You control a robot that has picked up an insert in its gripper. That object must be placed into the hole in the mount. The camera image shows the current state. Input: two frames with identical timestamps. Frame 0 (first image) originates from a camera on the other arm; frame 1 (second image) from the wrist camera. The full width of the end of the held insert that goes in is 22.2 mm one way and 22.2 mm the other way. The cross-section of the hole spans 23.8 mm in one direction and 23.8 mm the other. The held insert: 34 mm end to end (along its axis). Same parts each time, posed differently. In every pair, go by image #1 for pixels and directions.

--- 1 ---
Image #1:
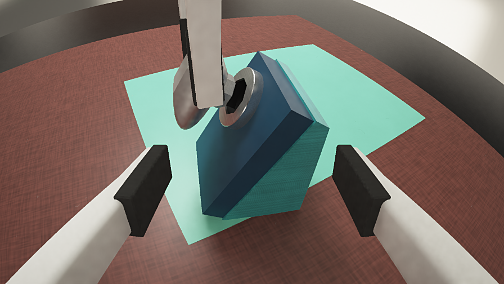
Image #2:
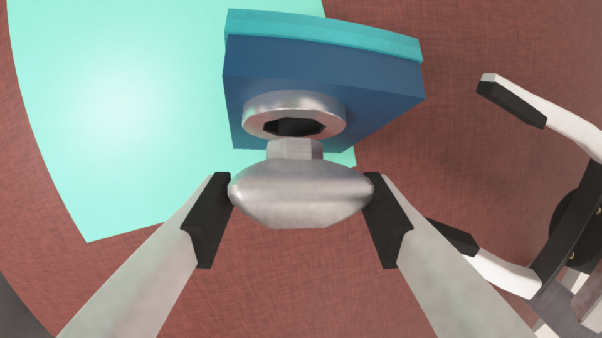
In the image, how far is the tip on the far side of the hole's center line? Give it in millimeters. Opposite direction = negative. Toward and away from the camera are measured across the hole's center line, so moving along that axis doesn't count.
0.1

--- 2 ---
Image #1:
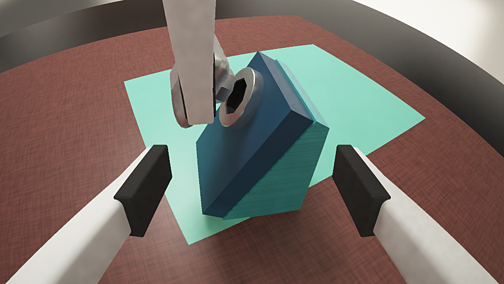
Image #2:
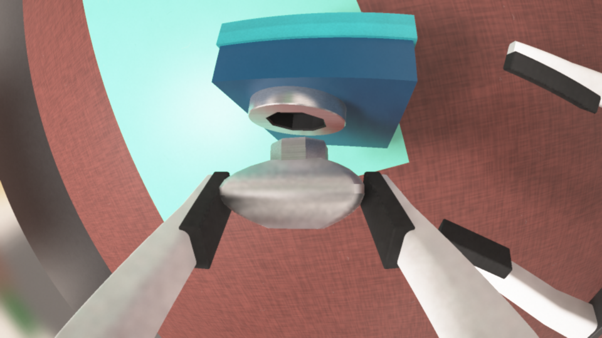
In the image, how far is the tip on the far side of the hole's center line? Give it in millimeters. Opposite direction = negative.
-5.1

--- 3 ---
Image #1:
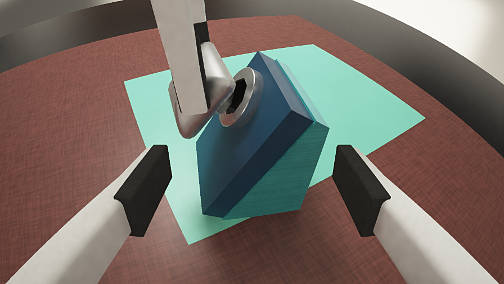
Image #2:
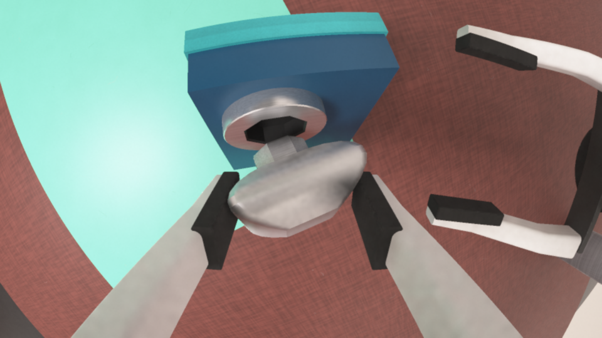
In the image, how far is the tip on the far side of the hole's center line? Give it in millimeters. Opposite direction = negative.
2.6
